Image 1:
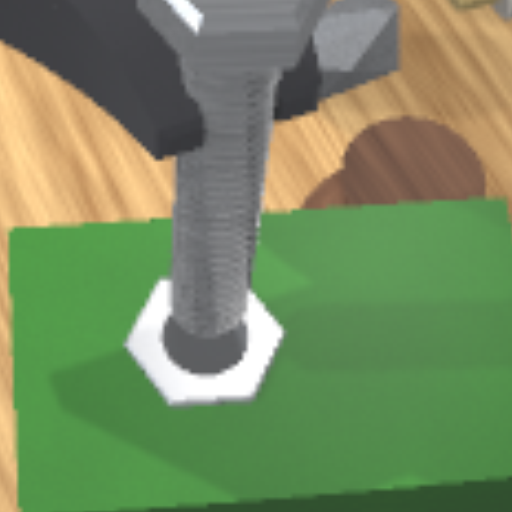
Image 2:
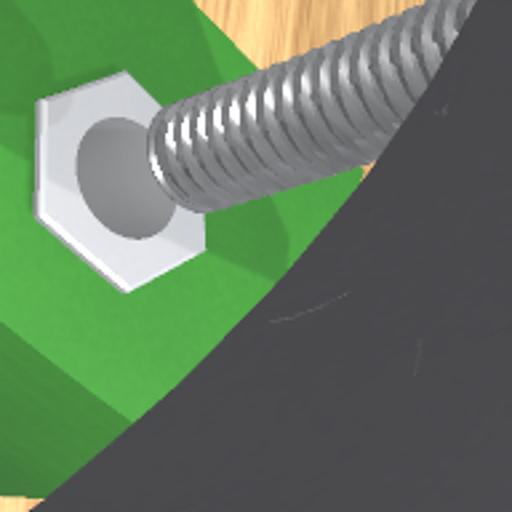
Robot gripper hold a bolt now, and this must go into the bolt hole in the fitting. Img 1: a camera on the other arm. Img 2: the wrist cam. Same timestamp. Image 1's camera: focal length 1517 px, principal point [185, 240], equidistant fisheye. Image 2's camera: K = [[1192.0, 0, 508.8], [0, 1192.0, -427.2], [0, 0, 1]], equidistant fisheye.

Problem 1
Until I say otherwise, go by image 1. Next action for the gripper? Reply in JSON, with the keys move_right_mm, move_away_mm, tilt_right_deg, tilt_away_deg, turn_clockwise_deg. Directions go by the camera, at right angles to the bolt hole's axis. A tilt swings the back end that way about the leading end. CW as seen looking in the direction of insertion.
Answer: {"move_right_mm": -0.1, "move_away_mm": 0.0, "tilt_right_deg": 0, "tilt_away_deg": 0, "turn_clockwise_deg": 0}

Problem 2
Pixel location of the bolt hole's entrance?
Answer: [205, 336]

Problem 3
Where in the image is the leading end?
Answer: [208, 304]

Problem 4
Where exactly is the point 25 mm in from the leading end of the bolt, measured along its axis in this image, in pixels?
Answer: [218, 195]

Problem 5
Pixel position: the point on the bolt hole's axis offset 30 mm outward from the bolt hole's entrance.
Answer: [214, 212]

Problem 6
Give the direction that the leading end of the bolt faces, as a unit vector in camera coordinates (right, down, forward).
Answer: [-0.03, 0.51, 0.86]

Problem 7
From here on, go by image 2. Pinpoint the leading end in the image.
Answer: [189, 158]

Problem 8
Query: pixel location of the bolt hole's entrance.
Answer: [128, 177]

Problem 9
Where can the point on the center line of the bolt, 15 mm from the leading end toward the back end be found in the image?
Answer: [317, 114]

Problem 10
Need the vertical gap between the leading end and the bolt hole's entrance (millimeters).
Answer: 8.5

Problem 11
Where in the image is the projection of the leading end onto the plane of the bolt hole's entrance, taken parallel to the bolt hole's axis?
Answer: [127, 177]

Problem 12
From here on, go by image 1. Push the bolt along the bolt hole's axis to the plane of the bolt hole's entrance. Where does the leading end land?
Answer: [206, 336]
